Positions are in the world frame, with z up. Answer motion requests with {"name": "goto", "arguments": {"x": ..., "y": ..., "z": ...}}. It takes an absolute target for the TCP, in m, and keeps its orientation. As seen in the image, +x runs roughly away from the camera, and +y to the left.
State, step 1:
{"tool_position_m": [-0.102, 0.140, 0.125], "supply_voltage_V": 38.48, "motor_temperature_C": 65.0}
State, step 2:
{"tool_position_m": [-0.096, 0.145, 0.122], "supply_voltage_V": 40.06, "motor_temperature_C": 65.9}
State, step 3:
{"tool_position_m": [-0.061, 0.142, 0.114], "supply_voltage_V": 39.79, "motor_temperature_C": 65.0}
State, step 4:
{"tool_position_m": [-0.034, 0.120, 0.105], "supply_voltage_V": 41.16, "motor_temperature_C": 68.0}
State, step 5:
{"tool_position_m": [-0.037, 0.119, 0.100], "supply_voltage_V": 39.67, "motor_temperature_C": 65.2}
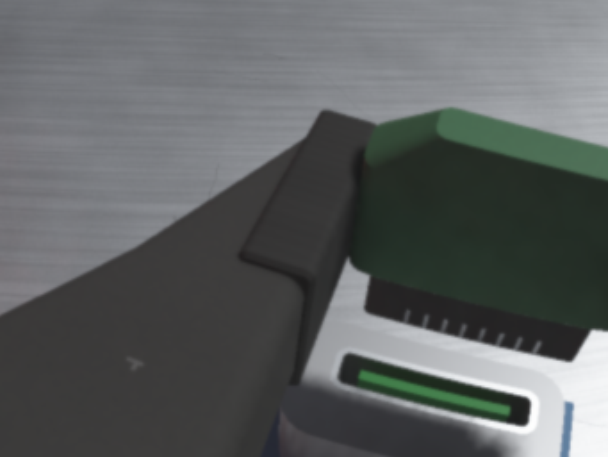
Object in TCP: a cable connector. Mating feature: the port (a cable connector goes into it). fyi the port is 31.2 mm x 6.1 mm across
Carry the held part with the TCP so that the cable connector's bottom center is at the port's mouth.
{"name": "goto", "arguments": {"x": -0.039, "y": 0.121, "z": 0.081}}
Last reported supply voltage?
39.67 V
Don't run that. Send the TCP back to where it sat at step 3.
{"name": "goto", "arguments": {"x": -0.061, "y": 0.142, "z": 0.114}}
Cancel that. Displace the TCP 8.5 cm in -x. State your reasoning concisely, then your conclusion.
Now at [-0.037, 0.119, 0.100]
Move by [-0.085, 0.000, 0.000]
x: -0.037 - 0.085 = -0.122
y: 0.119 + 0.000 = 0.119
z: 0.100 + 0.000 = 0.100
Answer: {"name": "goto", "arguments": {"x": -0.122, "y": 0.119, "z": 0.100}}
